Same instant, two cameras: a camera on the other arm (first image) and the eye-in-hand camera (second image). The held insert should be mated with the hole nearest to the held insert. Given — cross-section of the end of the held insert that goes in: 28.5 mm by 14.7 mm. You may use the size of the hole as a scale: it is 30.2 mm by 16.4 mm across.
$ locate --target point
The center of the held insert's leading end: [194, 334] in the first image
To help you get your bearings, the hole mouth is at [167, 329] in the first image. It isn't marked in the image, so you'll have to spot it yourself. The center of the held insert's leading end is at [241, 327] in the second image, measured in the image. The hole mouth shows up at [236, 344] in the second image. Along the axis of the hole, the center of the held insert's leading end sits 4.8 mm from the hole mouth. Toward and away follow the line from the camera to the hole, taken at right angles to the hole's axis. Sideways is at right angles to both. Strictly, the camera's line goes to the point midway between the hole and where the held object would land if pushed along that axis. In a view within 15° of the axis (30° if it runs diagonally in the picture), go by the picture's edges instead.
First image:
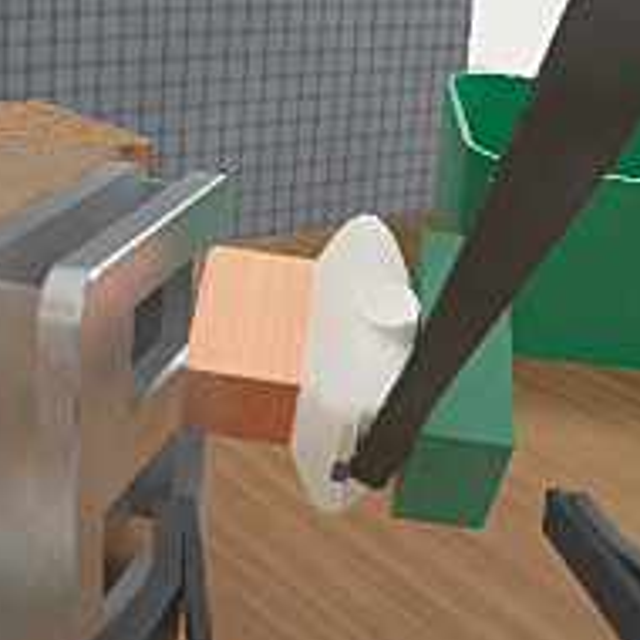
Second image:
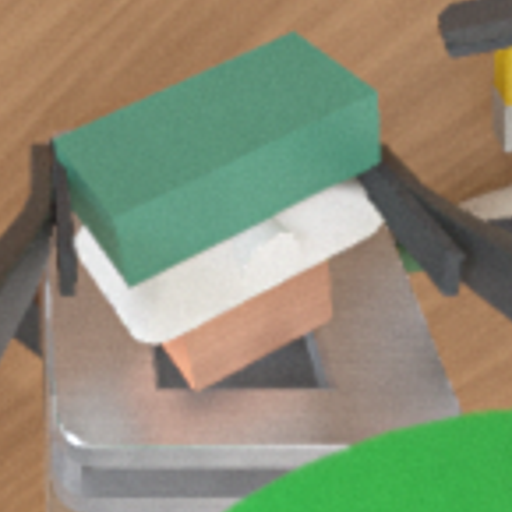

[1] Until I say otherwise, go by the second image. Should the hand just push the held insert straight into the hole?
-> Not yet. Tilt the held insert's back end 13 deg right, pivoting on its leading end. Twist it 23 deg clockwise, as seen from its back end. Then slide it straight in.
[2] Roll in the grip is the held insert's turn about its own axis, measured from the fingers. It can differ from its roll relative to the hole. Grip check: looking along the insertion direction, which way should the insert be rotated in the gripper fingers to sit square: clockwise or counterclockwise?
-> Clockwise
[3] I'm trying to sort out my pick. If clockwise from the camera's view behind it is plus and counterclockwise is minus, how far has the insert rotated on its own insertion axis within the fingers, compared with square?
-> -23°
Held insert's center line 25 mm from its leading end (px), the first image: [345, 357]
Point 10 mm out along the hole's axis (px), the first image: [225, 339]
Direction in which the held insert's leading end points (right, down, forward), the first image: [-0.98, -0.15, 0.11]
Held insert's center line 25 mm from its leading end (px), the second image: [227, 230]
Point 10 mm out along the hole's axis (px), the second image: [244, 310]
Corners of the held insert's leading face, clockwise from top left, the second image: [157, 334], [280, 270], [327, 321], [197, 391]
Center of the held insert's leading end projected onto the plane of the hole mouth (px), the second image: [237, 343]
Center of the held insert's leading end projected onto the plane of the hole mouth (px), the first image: [166, 330]
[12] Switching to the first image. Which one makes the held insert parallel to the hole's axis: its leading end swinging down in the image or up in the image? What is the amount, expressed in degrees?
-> 1 deg up
